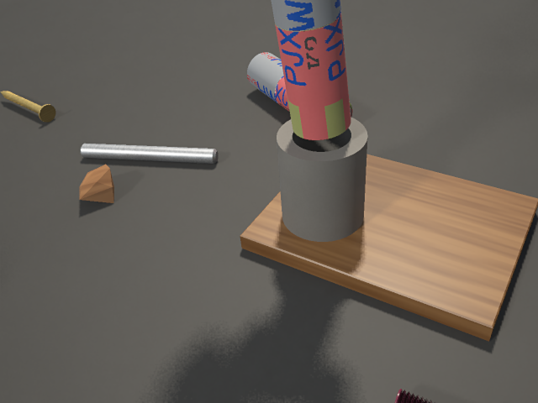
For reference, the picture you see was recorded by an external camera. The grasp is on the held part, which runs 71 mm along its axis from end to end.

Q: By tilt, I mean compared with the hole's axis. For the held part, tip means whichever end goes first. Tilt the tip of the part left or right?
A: Left
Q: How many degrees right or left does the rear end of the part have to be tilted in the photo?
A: 6° right.
